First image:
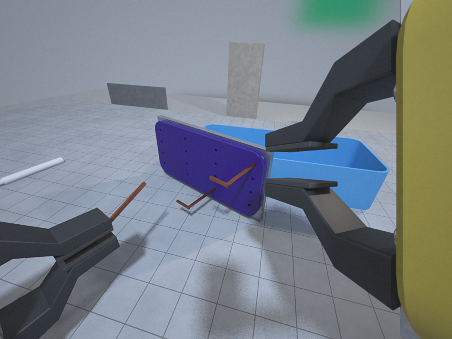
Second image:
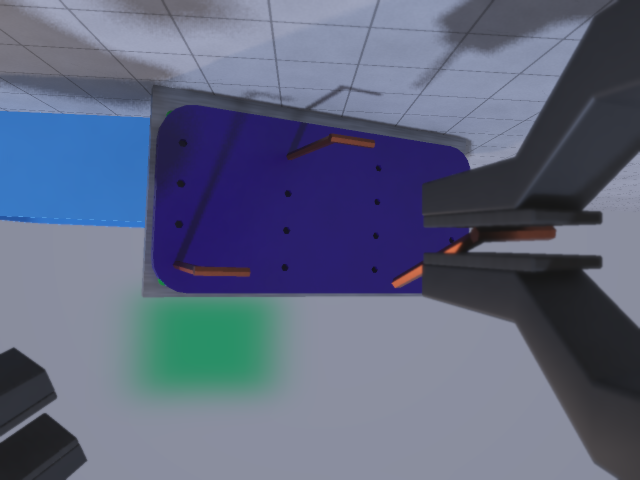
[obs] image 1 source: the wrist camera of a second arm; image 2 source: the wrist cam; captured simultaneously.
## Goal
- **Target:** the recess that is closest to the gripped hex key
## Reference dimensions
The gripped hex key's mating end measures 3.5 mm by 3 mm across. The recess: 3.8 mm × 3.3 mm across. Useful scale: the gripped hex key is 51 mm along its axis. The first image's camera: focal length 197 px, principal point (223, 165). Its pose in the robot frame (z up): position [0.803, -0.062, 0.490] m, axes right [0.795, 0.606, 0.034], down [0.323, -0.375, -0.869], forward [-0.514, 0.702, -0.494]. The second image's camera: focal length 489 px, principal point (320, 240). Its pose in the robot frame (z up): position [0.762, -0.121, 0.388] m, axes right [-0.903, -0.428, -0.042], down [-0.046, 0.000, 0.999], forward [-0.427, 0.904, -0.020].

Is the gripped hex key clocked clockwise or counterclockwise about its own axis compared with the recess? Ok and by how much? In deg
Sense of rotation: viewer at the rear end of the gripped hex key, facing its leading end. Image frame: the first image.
Can't tell exactly from this view: somewhere between 21° clockwise and 11° counterclockwise. A closer look or another angle would help.
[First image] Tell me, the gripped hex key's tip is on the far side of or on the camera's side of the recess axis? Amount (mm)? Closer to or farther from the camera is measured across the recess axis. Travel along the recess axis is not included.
far side, 3 mm
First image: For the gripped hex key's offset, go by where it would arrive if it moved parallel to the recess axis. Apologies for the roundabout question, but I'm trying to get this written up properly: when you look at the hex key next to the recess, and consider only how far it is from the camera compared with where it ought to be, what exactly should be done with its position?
Move it closer to the camera
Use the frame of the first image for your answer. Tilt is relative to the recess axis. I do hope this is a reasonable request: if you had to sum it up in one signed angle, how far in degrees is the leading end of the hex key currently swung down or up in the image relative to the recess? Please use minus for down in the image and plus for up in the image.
+21°
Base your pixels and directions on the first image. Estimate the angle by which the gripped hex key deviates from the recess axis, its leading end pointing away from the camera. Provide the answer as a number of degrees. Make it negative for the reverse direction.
0
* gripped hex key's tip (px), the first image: (144, 182)
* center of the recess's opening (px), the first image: (215, 150)
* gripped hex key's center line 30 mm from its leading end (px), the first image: (116, 213)
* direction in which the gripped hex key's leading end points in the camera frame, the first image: [0.41, -0.66, 0.63]
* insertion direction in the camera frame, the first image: [0.61, -0.37, 0.70]
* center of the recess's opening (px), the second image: (285, 267)
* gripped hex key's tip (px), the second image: (396, 283)
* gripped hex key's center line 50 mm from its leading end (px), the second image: (482, 234)
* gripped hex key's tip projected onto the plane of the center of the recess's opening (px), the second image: (292, 268)
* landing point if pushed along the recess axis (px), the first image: (213, 149)
